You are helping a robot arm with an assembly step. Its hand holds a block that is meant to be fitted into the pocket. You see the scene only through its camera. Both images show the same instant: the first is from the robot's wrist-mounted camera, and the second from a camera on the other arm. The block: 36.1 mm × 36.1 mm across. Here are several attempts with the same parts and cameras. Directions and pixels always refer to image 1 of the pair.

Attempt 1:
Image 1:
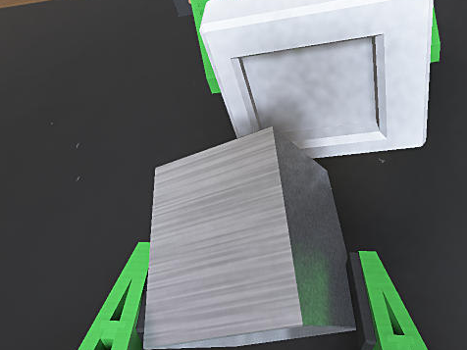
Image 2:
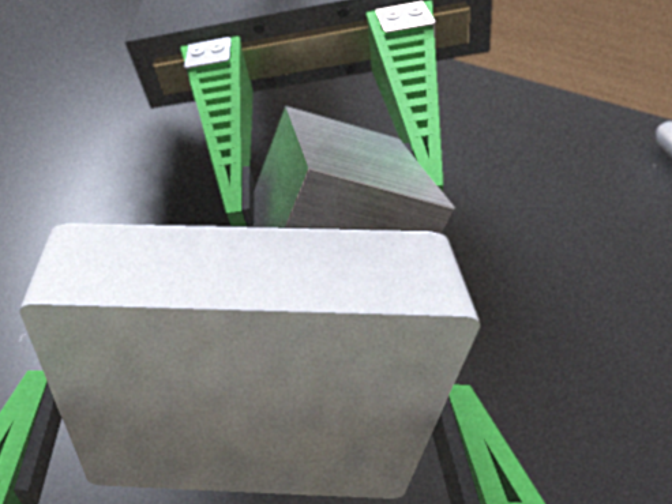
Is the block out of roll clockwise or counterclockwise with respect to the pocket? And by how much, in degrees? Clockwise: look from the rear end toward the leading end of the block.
18° counterclockwise
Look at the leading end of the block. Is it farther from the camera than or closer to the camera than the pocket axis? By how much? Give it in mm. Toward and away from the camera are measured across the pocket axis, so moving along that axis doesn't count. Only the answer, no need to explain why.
3.9 mm farther
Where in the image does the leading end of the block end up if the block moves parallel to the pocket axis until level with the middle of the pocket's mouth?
x=248, y=112

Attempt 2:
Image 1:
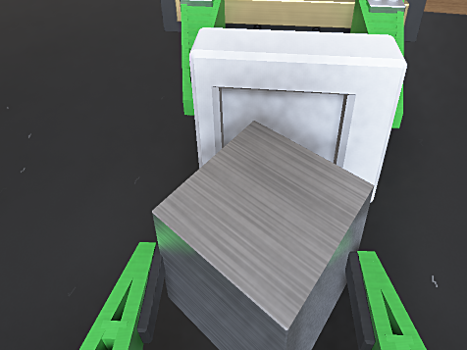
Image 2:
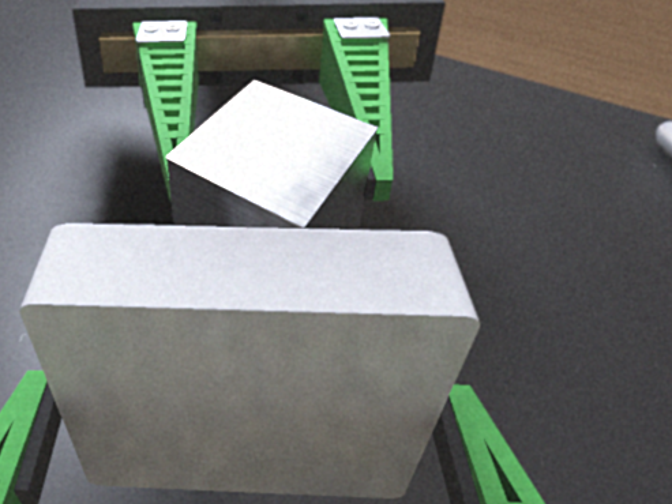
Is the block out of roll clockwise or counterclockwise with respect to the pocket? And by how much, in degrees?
0°
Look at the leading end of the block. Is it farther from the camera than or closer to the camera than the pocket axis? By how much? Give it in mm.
1.5 mm closer
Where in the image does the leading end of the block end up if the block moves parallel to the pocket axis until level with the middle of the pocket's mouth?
x=300, y=139
